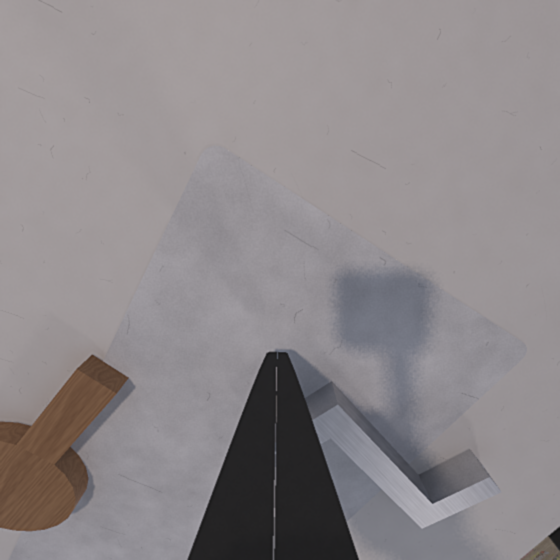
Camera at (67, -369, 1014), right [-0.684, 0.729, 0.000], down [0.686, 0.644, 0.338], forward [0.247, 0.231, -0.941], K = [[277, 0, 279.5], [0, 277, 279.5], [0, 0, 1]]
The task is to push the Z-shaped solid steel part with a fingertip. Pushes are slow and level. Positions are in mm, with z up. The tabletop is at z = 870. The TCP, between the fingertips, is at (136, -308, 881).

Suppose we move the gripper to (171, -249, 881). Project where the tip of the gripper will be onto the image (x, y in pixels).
(306, 440)

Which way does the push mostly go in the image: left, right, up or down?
down

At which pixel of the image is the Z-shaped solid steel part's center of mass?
(379, 458)

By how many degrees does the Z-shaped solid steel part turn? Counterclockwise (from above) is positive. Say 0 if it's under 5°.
10
